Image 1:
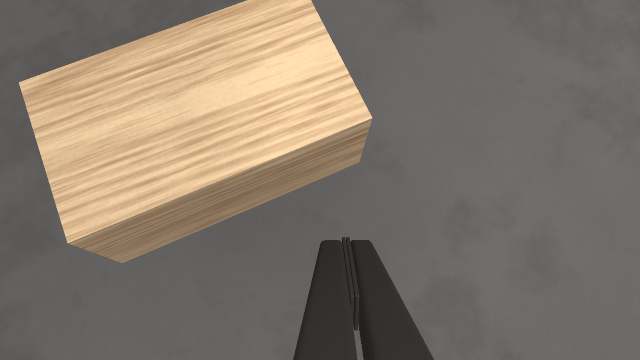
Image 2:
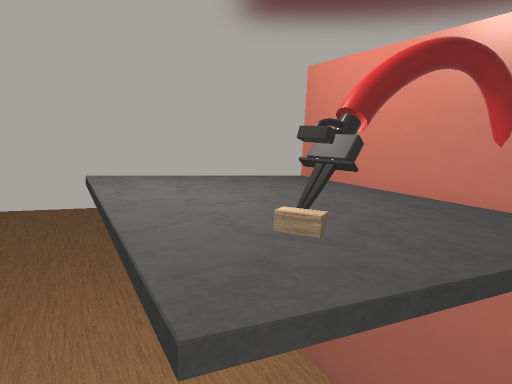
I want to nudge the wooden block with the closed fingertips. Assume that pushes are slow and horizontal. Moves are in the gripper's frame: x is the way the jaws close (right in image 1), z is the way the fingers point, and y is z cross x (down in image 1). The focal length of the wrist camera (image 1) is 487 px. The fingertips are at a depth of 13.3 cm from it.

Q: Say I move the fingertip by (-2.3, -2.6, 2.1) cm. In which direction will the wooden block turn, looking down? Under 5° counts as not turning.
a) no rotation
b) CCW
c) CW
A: b

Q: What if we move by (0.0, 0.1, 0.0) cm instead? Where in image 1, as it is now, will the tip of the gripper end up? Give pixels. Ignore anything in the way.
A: (345, 254)

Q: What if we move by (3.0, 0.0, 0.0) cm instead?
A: (453, 251)

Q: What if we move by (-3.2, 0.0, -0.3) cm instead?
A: (226, 258)

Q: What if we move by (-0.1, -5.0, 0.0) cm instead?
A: (345, 65)
